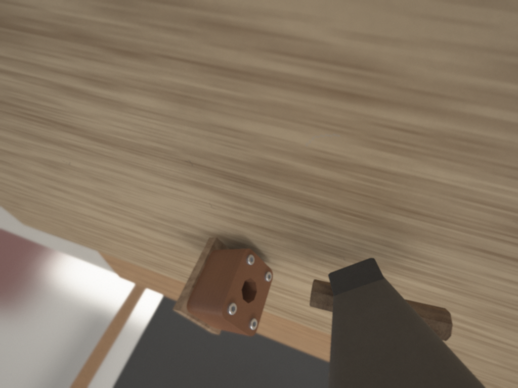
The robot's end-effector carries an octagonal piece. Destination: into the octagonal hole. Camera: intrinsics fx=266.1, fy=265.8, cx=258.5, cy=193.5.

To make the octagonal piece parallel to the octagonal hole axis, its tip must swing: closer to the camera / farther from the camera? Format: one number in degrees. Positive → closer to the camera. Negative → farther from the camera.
-24

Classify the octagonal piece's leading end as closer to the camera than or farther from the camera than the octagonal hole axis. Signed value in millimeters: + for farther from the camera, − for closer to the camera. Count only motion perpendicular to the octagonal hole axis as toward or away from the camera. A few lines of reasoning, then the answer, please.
Tip at [311, 292], octagonal hole at [249, 290]
Gap along the axis ≈ 39.8 mm
Pushed straight in, it lands at [240, 287]
Its miss has a component of 9.3 px closer to the camera
Scale that way ≈ 1.28 px/mm
Offset = 9.3 / 1.28 = 7.3 mm
Final answer: -7.3

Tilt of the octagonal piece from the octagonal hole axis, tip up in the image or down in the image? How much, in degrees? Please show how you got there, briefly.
Tip at [311, 292]
30 mm back along its center line: [391, 311]
If it were straight, that would be at [389, 298]
The difference has a component of 13.6 px down in the image
At about 2.98 px/mm, that's 13.6 / 2.98 = 4.6 mm
Its tail end leans asin(4.6 / 30) = 9° that way, so its tip points up in the image
Final answer: up, 9 degrees

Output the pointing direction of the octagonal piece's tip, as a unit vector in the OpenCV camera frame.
[-0.95, -0.13, 0.30]

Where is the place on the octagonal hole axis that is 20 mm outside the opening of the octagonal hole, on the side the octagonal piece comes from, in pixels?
[281, 293]

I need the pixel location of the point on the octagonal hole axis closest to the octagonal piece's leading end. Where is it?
[319, 296]

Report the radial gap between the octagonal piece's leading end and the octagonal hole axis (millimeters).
7.4 mm

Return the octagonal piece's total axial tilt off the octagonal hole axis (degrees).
26 degrees
